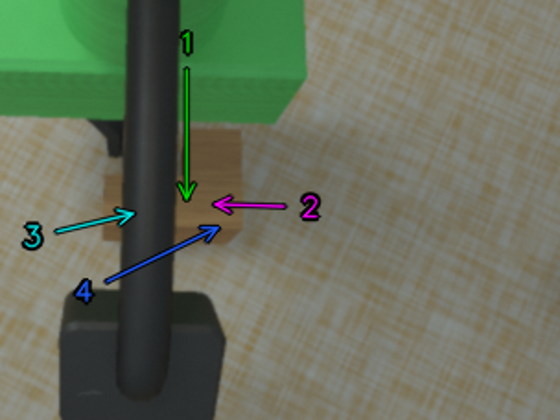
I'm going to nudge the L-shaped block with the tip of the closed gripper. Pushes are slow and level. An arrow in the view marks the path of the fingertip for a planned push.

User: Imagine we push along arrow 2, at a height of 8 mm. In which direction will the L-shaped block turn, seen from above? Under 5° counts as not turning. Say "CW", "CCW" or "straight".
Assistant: straight
